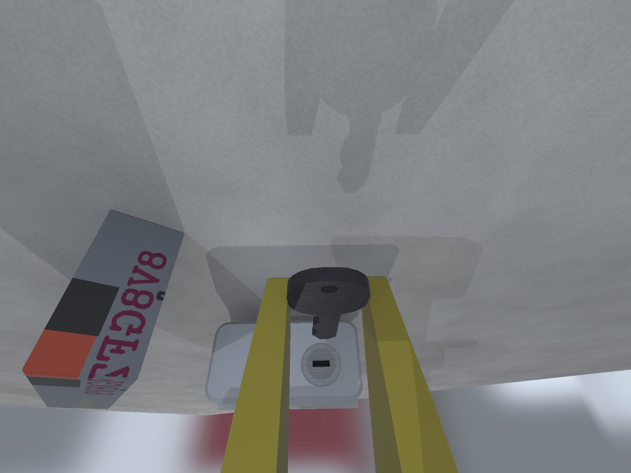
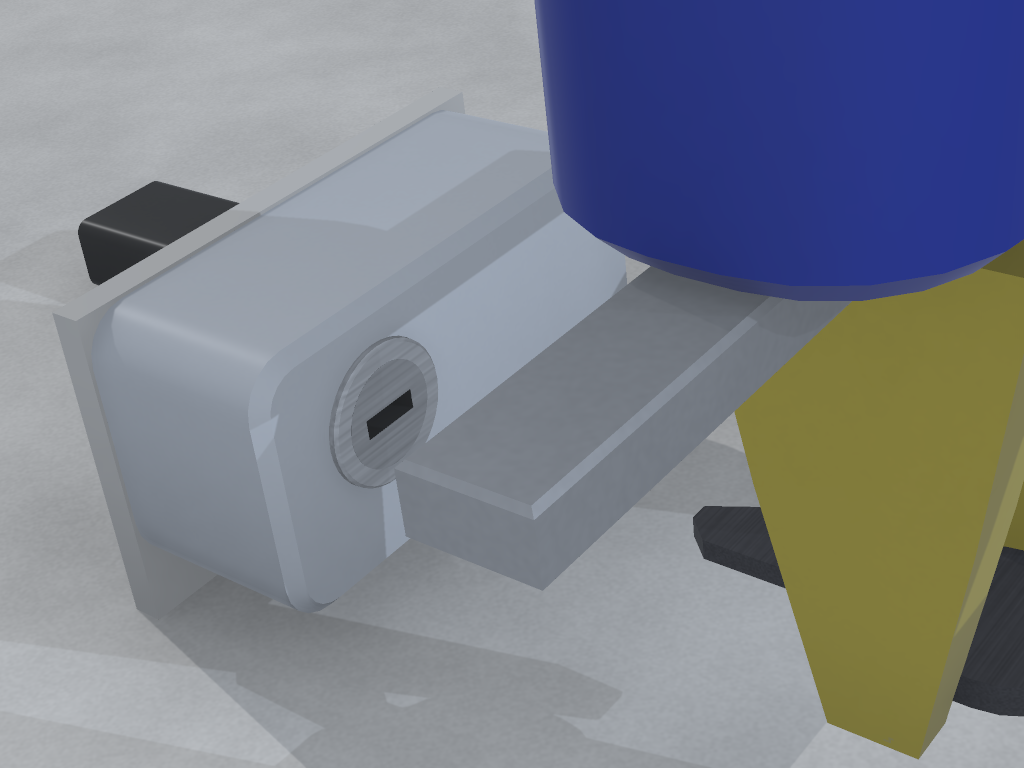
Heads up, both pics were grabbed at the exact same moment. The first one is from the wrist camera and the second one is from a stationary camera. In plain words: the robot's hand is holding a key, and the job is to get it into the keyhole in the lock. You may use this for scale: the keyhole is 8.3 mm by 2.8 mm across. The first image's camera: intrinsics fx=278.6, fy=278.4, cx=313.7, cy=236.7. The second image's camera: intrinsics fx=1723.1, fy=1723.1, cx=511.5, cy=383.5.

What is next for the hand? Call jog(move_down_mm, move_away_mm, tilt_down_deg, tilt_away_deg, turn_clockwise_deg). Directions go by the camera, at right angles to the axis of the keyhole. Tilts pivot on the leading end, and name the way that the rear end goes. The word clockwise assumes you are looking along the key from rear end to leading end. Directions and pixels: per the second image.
jog(0.1, 0.0, 0, 0, 0)
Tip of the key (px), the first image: (323, 335)
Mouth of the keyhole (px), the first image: (321, 363)
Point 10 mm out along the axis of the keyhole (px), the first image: (321, 358)
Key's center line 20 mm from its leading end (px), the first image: (325, 314)
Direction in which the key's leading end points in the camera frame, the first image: [0.00, 0.59, 0.81]
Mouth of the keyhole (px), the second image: (390, 414)
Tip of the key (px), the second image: (699, 520)
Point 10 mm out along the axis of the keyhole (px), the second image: (453, 436)
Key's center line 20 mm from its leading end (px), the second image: (867, 579)
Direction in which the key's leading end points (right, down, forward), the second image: [-0.79, -0.25, 0.56]
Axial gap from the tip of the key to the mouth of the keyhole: 44 mm
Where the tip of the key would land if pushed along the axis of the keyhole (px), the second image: (390, 413)
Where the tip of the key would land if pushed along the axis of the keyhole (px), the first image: (321, 363)
